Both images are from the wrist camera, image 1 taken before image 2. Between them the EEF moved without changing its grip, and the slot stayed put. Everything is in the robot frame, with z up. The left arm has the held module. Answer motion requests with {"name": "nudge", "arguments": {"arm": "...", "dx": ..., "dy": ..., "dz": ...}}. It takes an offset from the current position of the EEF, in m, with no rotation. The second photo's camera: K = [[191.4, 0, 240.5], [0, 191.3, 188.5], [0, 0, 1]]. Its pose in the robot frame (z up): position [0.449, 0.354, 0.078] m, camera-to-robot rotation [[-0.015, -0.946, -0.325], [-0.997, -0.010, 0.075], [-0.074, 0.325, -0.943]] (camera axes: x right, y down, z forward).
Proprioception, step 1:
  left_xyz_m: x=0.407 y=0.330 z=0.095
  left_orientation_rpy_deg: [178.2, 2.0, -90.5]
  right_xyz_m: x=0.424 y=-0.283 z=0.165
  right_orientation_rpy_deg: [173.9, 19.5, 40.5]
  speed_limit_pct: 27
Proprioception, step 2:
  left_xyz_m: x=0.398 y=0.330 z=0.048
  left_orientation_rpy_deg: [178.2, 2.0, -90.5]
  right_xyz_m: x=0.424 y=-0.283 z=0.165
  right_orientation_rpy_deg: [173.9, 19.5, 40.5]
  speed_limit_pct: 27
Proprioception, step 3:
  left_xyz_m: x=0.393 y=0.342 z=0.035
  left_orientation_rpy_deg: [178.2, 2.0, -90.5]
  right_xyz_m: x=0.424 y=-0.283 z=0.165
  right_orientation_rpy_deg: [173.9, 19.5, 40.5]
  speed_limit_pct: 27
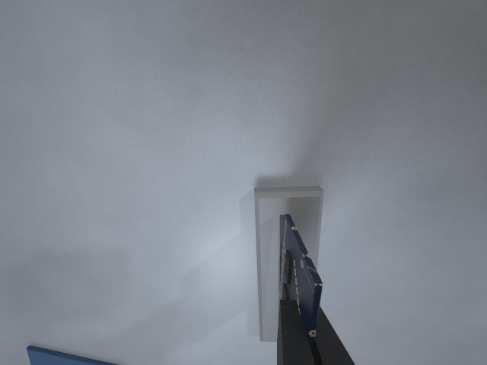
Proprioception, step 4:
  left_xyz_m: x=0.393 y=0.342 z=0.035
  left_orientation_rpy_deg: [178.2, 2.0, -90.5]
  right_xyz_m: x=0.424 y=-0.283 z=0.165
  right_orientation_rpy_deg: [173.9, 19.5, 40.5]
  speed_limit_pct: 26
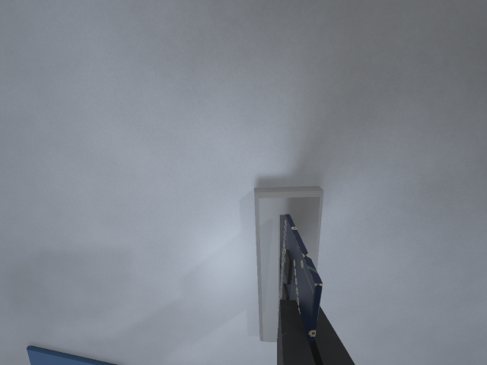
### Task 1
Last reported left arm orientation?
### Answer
[178.2, 2.0, -90.5]
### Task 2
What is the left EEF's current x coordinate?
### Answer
0.393
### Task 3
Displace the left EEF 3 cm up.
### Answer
{"name": "nudge", "arguments": {"arm": "left", "dx": 0.000, "dy": 0.000, "dz": 0.030}}
